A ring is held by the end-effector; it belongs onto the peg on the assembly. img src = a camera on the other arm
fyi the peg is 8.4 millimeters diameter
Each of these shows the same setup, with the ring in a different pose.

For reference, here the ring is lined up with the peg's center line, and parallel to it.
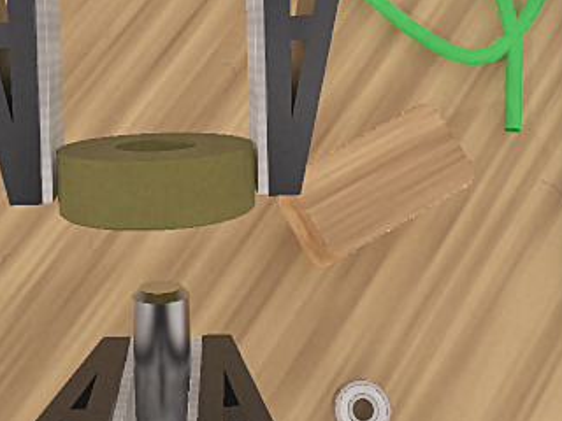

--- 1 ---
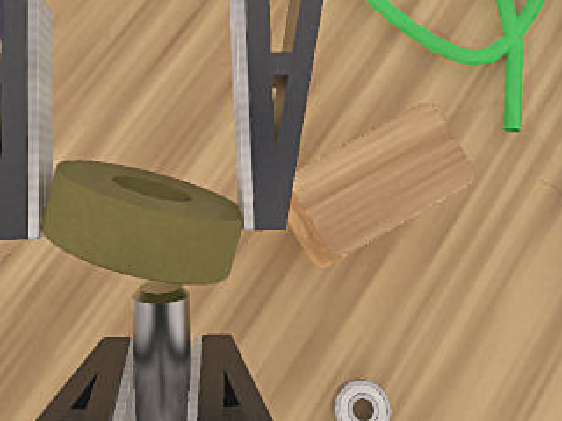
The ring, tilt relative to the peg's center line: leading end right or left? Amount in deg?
Left, 17°
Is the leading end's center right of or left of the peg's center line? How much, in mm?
Left, 3.4 mm
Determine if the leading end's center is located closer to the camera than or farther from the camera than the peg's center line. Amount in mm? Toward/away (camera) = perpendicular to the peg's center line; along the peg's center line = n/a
Farther, 0.5 mm

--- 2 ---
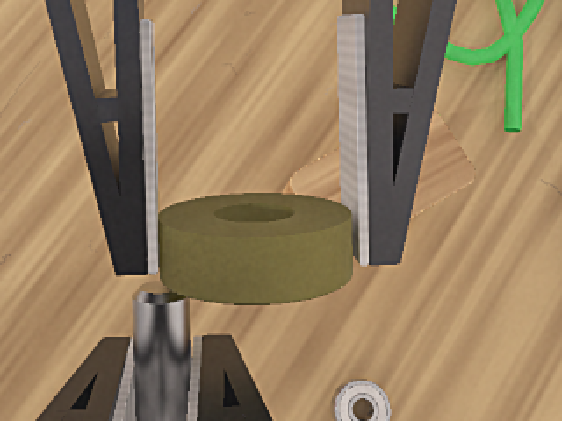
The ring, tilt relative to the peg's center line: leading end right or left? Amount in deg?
0°
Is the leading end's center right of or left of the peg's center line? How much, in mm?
Right, 13.9 mm
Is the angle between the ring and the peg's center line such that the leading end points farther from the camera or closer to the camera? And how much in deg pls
0°
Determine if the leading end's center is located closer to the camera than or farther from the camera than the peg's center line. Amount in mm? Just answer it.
Farther, 0.8 mm

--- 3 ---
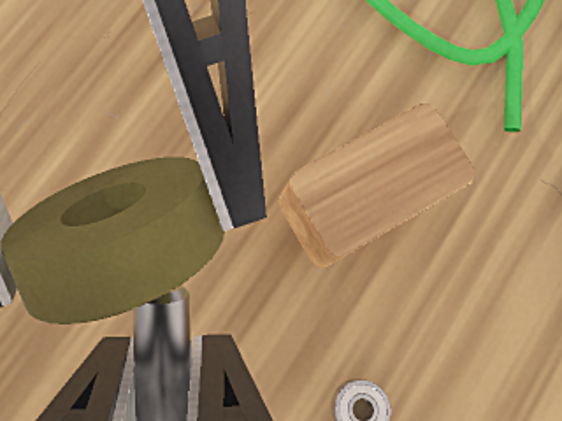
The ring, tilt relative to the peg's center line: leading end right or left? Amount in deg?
Right, 17°
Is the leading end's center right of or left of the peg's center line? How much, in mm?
Left, 4.7 mm
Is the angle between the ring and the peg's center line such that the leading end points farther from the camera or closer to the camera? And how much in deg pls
Farther, 8°
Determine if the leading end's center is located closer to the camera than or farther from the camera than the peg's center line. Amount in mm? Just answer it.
Closer, 7.8 mm

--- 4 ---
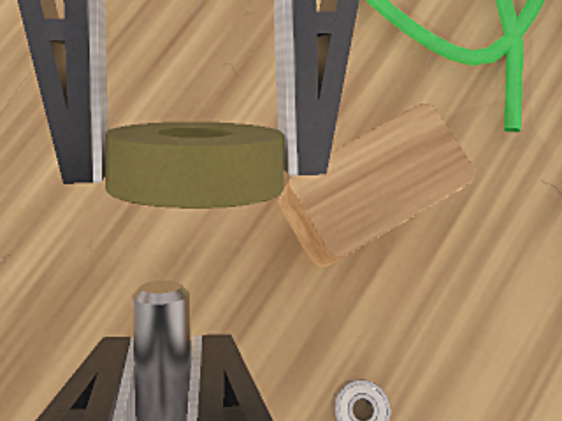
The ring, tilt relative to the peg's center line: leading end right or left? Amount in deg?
Left, 2°
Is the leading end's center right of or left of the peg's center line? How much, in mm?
Right, 5.6 mm
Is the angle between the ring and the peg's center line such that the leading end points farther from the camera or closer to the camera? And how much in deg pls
0°
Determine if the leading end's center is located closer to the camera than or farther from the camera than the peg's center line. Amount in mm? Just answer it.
Farther, 11.4 mm

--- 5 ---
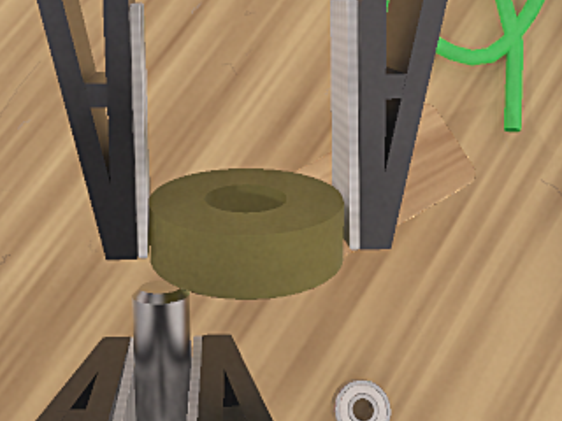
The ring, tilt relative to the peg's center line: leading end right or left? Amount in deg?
Left, 1°
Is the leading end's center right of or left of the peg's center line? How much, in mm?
Right, 12.6 mm
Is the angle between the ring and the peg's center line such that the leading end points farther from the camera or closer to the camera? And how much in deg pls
Farther, 8°
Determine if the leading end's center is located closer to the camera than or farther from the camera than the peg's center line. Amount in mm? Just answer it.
Farther, 1.2 mm

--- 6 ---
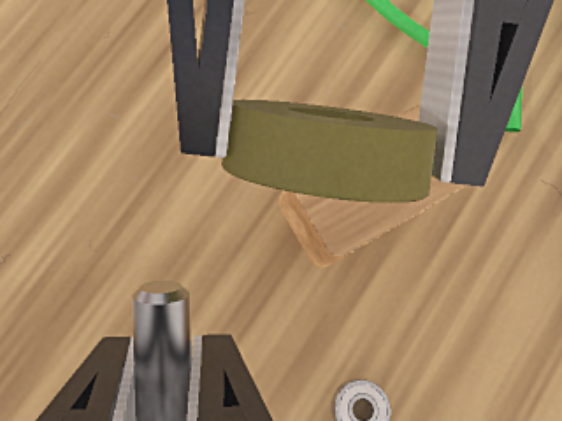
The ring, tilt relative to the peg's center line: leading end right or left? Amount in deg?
Left, 8°
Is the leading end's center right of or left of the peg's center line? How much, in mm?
Right, 23.3 mm
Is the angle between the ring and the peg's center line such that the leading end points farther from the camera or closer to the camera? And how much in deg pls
Closer, 1°
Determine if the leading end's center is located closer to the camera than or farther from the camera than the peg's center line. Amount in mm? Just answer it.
Closer, 5.9 mm

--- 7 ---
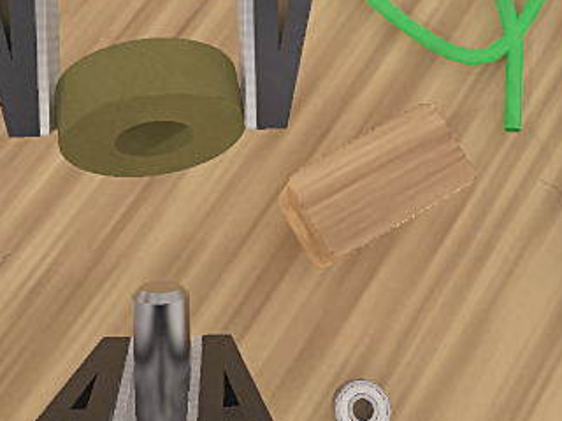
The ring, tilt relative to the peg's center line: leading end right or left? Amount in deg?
Right, 5°
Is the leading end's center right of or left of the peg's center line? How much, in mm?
Left, 0.3 mm
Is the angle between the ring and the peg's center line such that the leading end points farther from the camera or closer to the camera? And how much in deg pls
Closer, 33°
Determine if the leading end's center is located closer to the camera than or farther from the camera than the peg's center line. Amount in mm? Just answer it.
Farther, 5.0 mm
